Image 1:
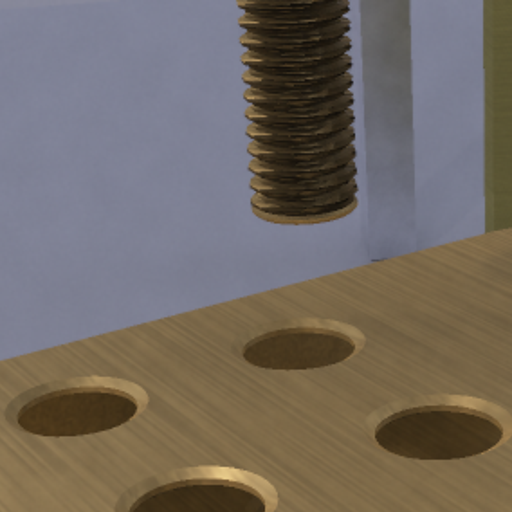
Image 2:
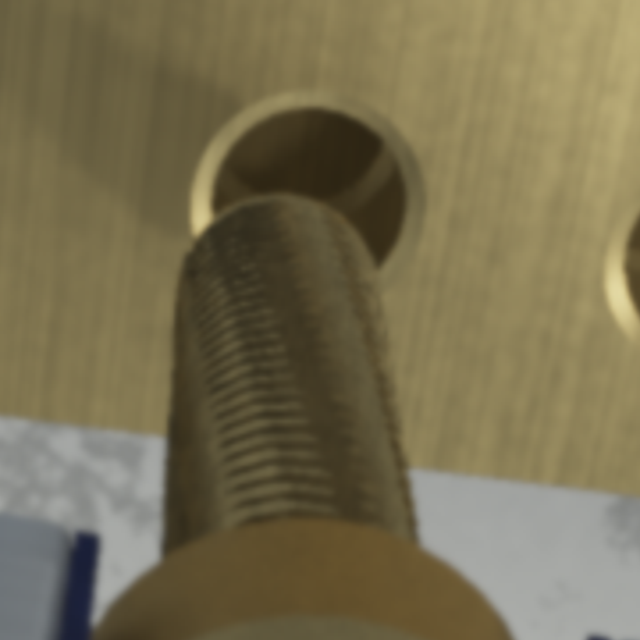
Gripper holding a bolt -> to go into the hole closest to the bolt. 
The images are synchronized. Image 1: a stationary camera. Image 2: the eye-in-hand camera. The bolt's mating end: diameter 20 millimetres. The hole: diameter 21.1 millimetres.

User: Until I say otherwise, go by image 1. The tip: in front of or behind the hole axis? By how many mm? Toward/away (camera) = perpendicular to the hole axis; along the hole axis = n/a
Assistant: Behind, 3 mm

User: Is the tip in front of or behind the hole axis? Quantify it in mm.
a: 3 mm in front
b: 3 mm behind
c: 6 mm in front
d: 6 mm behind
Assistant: b
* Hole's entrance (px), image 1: (298, 343)
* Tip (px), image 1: (304, 208)
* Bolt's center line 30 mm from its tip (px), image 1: (295, 42)
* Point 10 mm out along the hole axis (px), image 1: (295, 292)
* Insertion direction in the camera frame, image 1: [0.06, 0.90, 0.43]
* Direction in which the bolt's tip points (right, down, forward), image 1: [0.06, 0.90, 0.43]
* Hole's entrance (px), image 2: (308, 208)
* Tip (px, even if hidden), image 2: (277, 289)
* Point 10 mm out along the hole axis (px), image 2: (311, 236)
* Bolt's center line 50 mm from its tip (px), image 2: (287, 489)
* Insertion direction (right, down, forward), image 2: [0.00, -0.49, 0.87]
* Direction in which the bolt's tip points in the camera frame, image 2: [0.00, -0.49, 0.87]
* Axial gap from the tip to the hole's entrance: 25 mm
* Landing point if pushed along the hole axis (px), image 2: (273, 213)
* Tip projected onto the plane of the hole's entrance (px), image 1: (312, 336)
